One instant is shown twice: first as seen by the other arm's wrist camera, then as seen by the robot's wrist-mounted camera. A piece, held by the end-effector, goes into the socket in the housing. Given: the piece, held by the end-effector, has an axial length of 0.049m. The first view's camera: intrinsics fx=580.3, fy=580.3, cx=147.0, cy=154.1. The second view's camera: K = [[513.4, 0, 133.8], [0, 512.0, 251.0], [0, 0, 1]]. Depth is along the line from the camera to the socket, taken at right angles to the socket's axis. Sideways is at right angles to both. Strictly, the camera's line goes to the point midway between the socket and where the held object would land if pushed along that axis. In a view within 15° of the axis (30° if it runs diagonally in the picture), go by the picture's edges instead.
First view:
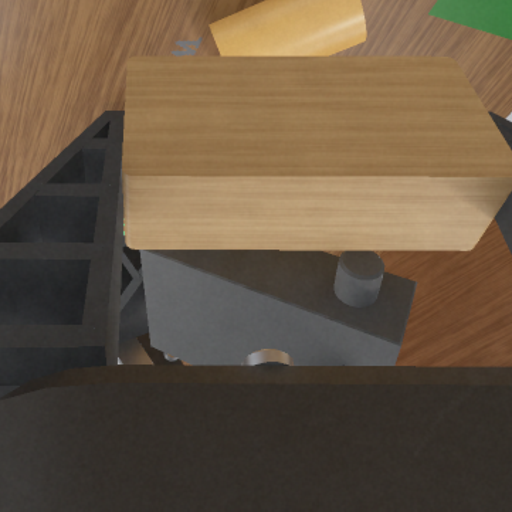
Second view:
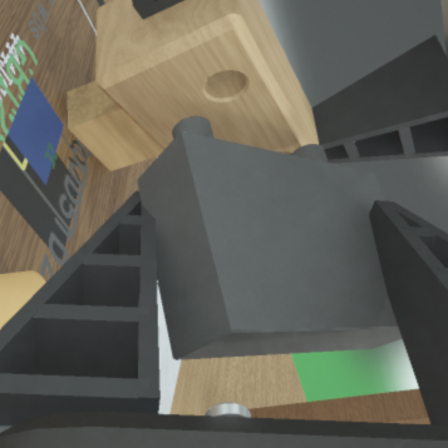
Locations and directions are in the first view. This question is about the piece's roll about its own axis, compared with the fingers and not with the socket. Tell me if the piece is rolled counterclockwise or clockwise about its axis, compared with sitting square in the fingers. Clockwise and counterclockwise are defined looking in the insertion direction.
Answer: Clockwise
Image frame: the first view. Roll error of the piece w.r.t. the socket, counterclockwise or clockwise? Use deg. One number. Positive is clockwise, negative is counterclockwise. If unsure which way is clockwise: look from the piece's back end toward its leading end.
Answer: -29
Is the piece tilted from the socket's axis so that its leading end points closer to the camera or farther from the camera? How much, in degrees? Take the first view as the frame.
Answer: Farther, 5°
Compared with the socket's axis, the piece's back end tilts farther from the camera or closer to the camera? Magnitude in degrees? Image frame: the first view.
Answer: Closer, 5°
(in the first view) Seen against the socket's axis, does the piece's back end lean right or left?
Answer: Right
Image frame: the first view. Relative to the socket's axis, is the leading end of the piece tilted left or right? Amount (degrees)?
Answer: Left, 6°
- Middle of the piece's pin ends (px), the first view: [274, 232]
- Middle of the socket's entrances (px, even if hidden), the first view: [293, 217]
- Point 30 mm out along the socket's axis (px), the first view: [271, 296]
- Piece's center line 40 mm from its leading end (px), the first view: [264, 344]
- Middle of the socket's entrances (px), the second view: [254, 128]
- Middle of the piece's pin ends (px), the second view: [252, 140]
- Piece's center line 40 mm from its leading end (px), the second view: [302, 300]
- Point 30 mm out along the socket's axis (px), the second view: [270, 240]
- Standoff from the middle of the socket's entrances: 5 mm
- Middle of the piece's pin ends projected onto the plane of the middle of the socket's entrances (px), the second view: [249, 122]
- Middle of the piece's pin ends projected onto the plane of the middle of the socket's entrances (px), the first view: [278, 216]
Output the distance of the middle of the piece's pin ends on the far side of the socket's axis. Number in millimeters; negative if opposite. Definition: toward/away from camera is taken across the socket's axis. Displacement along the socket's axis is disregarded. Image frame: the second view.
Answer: -3
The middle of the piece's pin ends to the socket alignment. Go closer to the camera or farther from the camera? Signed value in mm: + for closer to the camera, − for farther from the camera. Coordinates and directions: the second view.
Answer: -3
